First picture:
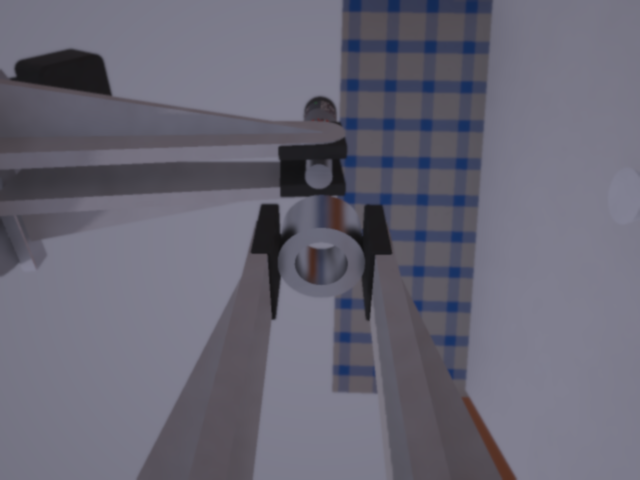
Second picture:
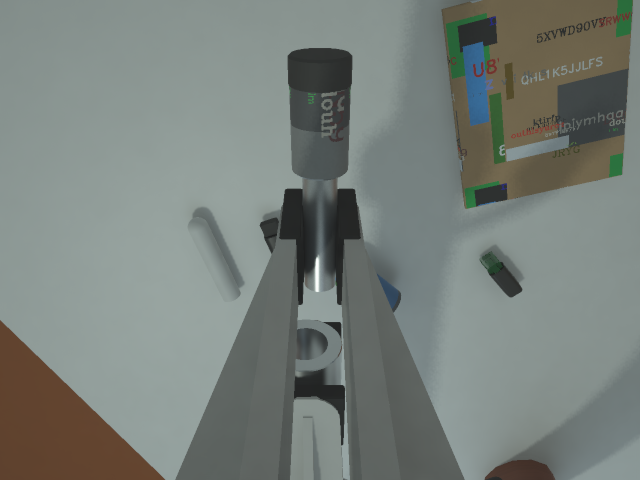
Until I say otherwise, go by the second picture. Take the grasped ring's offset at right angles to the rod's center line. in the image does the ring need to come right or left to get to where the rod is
right
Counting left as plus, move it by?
-4.8 mm
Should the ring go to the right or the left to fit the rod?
It should go to the right.
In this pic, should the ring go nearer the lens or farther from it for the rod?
Nearer
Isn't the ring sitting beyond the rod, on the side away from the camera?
Yes
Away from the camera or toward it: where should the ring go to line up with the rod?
Toward it
